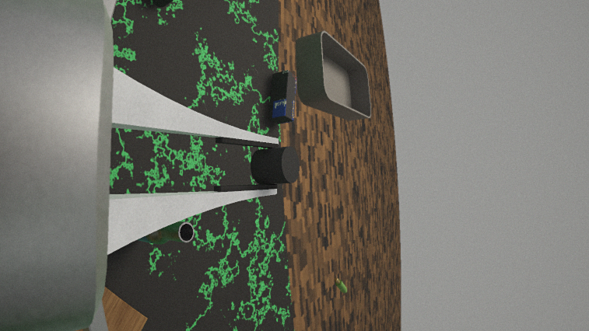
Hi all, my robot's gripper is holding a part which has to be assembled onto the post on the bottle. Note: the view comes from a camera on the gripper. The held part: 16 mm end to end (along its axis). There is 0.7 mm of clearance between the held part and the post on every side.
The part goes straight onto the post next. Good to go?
No. Tilt the part's rear end 4° to the near side, pivoting on its leading end. Shift the part 31.4 mm toward the bottom of the picture and 11.3 mm to the near side. Then guide it straight on.
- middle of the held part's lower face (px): [260, 167]
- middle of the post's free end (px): [186, 232]
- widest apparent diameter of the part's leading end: 35 px
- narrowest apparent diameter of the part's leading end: 20 px
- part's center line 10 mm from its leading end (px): [278, 165]
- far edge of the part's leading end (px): [269, 168]
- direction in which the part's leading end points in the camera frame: [-0.93, 0.06, 0.37]
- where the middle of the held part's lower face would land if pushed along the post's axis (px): [202, 172]
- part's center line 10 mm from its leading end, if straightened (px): [278, 165]
